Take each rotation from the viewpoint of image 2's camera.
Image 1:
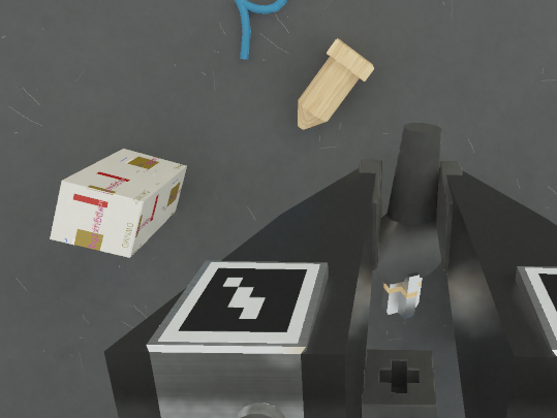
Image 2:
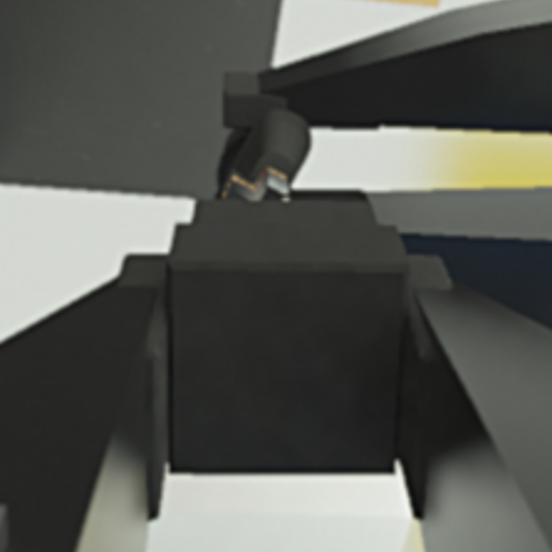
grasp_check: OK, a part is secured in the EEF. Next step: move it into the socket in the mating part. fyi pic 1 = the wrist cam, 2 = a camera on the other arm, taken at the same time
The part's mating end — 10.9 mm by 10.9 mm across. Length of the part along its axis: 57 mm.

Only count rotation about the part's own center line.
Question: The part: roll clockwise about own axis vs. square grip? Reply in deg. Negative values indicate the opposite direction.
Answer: 29
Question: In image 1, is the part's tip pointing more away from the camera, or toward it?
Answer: away
